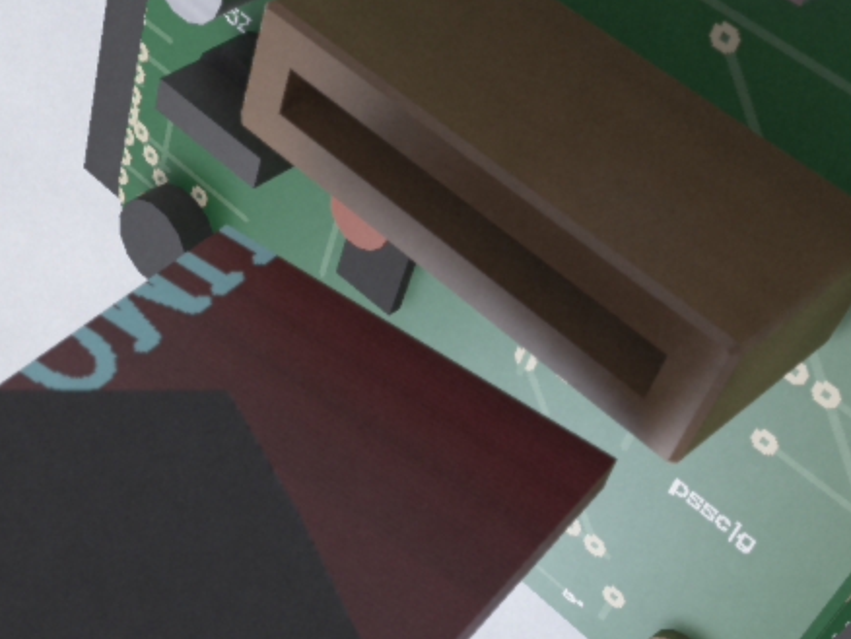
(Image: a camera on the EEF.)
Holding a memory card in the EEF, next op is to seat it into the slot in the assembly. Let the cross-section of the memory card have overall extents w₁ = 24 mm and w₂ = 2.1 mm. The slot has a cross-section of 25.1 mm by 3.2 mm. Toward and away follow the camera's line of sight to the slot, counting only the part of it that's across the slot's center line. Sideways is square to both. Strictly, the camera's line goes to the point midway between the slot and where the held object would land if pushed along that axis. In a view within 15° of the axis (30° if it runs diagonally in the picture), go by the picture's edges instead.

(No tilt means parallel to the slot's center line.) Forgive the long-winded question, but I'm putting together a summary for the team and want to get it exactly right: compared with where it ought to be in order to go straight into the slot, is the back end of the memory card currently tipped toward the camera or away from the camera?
Toward
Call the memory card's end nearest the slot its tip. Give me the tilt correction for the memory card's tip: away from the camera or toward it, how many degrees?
Toward the camera, 8°
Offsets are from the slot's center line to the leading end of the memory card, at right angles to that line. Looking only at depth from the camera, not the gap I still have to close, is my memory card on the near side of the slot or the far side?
It's on the far side.
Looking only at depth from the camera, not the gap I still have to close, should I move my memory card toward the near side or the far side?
Toward the near side.
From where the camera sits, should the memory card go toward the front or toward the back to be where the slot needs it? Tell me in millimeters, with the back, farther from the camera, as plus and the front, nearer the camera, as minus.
-4.7 mm
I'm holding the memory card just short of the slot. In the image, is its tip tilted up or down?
Up
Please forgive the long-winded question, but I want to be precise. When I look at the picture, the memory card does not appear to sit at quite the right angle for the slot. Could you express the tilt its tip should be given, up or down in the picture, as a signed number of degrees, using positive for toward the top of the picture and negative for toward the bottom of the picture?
-5°
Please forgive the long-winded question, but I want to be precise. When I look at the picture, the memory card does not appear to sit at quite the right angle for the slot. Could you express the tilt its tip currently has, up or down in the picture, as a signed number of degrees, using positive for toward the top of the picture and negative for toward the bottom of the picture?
+5°
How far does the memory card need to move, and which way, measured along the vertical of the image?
3.9 mm toward the top
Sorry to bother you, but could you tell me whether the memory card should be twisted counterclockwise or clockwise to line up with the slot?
Clockwise
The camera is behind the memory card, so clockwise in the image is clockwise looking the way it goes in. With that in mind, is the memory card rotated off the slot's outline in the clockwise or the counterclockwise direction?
It's rotated off in the counterclockwise direction.
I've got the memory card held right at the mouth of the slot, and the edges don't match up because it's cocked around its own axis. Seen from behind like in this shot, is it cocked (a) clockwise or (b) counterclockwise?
b
